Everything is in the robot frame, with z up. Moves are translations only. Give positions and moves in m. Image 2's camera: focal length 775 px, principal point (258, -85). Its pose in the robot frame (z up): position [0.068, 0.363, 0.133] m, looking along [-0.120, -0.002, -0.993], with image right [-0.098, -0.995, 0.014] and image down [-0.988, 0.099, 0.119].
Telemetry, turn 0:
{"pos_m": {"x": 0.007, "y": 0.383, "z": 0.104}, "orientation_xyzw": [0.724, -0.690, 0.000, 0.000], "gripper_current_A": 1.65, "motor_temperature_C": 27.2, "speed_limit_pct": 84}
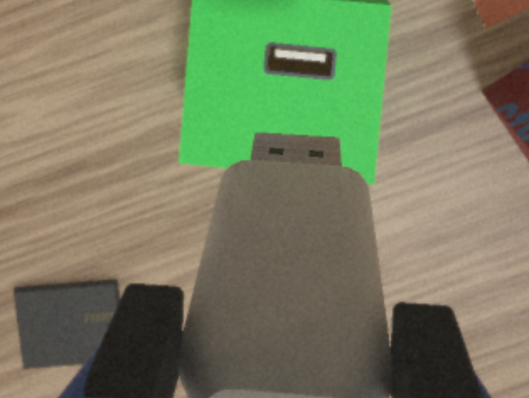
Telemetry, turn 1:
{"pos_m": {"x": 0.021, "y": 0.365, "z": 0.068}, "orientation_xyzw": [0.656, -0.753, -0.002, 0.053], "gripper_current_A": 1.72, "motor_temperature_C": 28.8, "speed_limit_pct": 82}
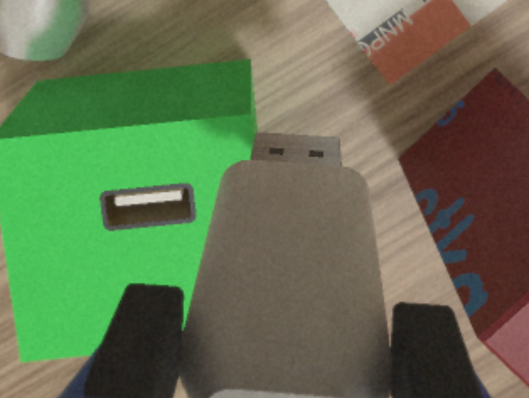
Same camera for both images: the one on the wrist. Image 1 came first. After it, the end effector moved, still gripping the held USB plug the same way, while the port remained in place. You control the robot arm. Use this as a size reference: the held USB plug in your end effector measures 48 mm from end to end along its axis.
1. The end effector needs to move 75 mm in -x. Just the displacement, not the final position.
{"x": -0.075, "y": 0.000, "z": 0.000}
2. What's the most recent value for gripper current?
1.72 A
